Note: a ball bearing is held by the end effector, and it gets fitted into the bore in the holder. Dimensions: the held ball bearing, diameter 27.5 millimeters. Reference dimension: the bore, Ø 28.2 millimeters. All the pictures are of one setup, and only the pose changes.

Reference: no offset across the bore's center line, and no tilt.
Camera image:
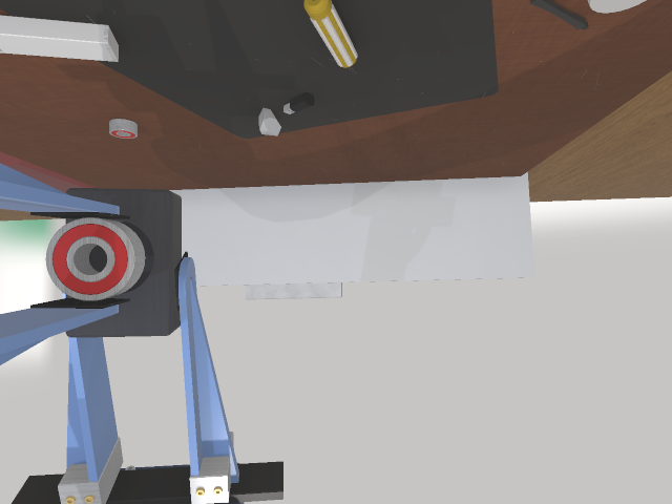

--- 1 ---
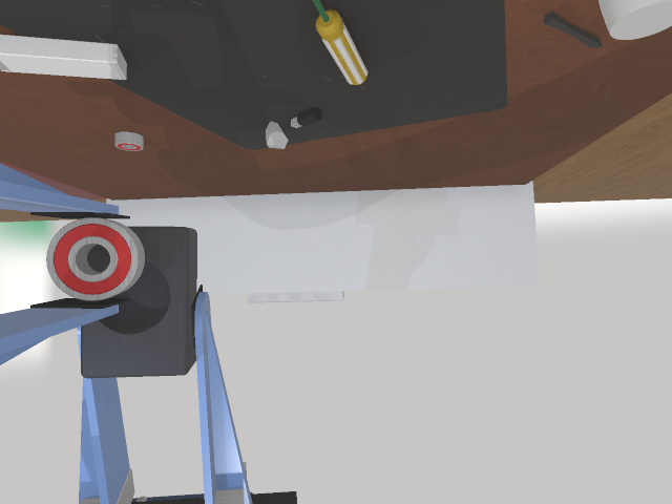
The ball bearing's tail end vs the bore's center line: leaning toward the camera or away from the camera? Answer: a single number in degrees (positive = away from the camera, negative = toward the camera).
-6
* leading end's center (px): (103, 258)
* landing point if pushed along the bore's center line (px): (109, 257)

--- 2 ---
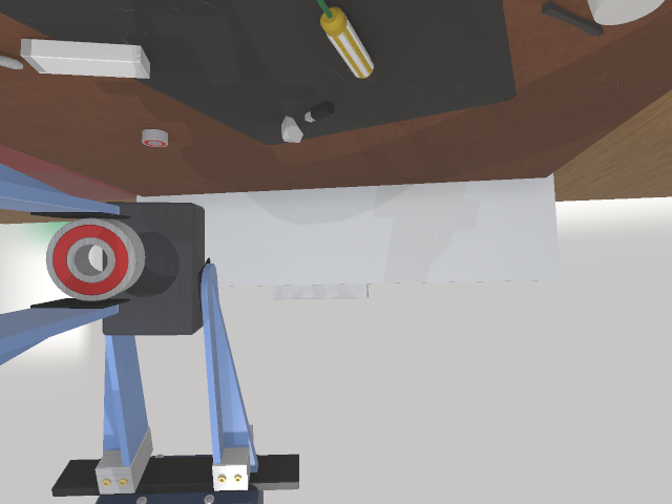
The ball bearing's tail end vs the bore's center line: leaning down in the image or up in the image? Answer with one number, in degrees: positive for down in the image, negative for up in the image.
4
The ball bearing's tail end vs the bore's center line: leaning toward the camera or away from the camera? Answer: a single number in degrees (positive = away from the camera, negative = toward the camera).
-4
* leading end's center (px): (104, 256)
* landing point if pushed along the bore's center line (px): (135, 255)
